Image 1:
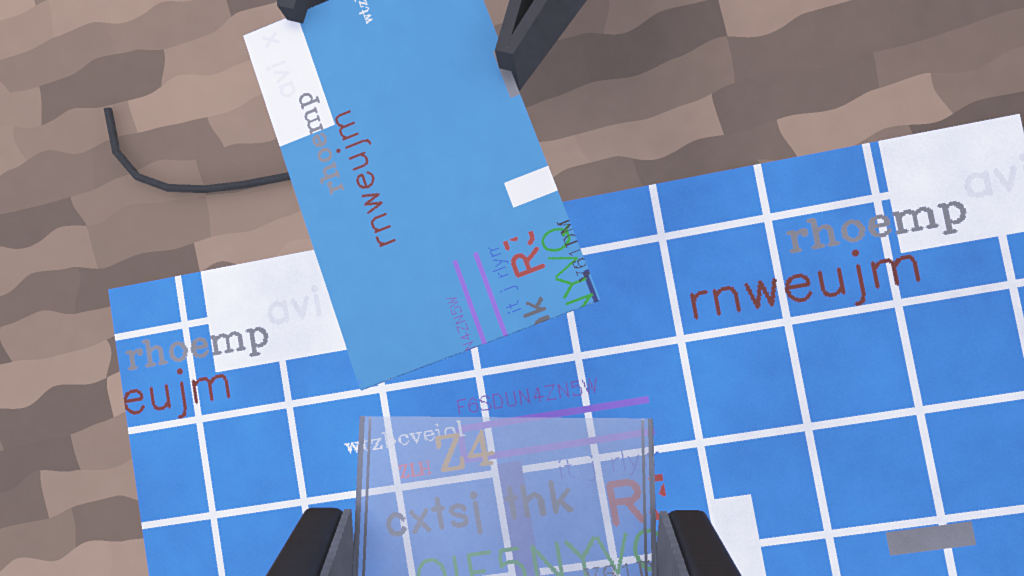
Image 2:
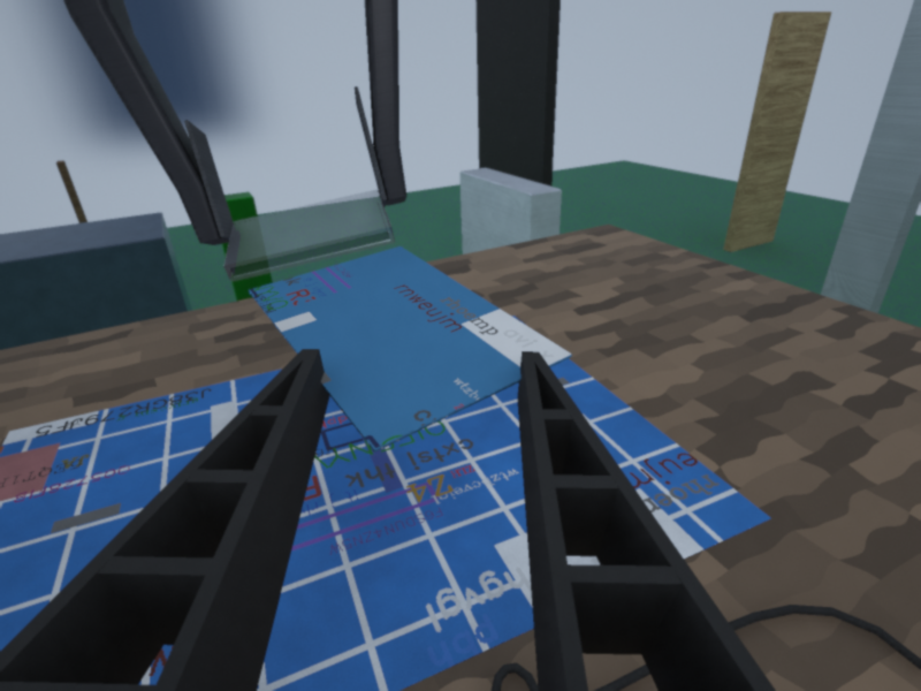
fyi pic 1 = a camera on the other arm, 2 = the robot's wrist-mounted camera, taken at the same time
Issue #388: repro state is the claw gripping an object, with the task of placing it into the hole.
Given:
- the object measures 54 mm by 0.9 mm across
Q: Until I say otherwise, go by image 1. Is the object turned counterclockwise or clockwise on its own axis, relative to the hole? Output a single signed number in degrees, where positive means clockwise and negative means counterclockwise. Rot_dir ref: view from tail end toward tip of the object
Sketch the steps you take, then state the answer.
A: Across its tip, its midline runs from (367, 388) to (594, 302)
Matched to the hole, that would run from (363, 388) to (593, 304)
So it's rolled about 7° clockwise
Answer: 7

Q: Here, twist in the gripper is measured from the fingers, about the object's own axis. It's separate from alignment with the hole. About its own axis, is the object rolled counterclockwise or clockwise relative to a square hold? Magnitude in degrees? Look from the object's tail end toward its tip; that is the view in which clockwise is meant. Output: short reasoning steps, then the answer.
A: Across its tip, its midline runs from (367, 388) to (594, 302)
Square in the fingers, that would run from (368, 388) to (594, 302)
So it's rolled about 2° counterclockwise
Answer: counterclockwise, 2°

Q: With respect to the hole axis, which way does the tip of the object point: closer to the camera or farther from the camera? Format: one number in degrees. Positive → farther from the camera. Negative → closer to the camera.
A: 1

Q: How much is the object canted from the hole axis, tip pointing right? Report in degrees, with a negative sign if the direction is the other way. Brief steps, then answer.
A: Tip at (479, 346)
50 mm back along its center line: (402, 132)
If it were straight, that would be at (483, 121)
The difference has a component of 79.7 px left
At about 4.53 px/mm, that's 79.7 / 4.53 = 17.6 mm
Its tail end leans asin(17.6 / 50) = 21° that way, so its tip points right
Answer: 21
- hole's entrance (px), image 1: (506, 417)
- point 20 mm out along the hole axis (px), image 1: (507, 321)
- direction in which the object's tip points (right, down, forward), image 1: [0.34, 0.93, -0.15]
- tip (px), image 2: (329, 267)
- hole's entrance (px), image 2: (311, 253)
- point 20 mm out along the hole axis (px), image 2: (313, 281)
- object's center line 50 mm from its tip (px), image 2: (403, 330)
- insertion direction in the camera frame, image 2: [-0.25, -0.58, 0.77]
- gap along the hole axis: 14.7 mm
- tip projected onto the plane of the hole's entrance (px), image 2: (327, 248)
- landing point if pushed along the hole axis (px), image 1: (478, 417)

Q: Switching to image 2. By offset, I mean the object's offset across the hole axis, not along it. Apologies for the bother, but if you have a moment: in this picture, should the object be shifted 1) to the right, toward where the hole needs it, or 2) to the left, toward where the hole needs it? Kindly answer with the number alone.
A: 2

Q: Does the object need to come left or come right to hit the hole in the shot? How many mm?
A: Left, 5.5 mm
